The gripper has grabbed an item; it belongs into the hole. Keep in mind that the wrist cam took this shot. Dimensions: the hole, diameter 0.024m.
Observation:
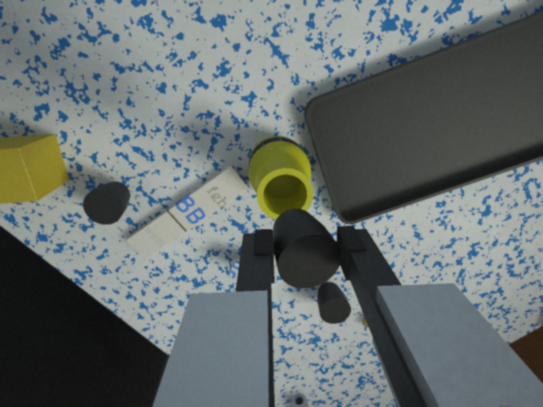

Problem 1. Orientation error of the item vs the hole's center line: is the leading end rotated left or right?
left

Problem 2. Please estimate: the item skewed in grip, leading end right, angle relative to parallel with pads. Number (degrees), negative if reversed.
-10

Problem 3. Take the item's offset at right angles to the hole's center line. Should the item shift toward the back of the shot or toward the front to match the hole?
Toward the back

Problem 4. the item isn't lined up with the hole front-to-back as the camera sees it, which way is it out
forward, toward the camera

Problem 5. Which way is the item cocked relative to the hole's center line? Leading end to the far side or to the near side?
near side

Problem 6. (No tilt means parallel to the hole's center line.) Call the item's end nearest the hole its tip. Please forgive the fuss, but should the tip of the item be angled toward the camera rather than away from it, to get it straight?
No

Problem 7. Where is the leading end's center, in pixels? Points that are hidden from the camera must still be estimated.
(293, 227)

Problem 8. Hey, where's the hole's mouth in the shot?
(285, 195)

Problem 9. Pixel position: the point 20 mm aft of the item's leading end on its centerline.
(306, 254)

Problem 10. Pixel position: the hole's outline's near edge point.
(280, 175)

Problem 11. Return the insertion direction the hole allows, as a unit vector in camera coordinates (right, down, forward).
[-0.05, -0.39, 0.92]

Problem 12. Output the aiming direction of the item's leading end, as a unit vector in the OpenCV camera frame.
[-0.19, -0.46, 0.87]

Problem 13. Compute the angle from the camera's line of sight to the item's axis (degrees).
35 degrees

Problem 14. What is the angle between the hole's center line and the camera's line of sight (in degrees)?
22 degrees

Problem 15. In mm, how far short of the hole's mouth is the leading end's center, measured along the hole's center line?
40.4 mm

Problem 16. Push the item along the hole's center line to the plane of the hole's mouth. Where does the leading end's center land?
(285, 193)

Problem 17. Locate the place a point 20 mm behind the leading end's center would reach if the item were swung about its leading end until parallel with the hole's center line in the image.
(299, 250)

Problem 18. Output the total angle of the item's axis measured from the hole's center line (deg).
9 degrees
